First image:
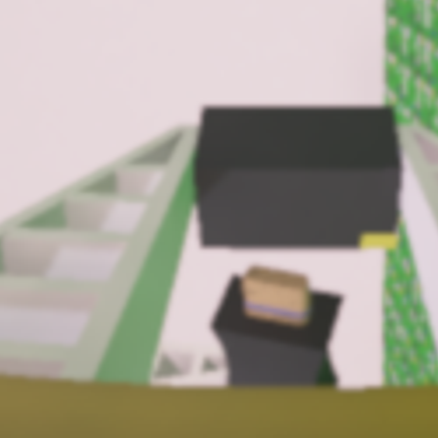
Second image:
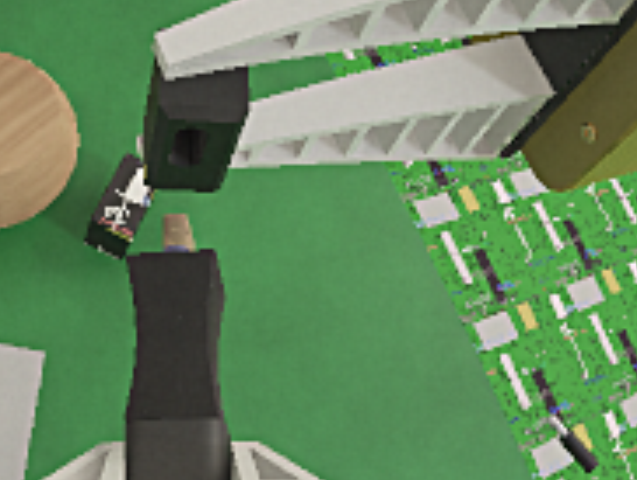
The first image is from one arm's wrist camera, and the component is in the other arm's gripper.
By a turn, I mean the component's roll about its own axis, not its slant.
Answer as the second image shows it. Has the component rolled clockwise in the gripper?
no
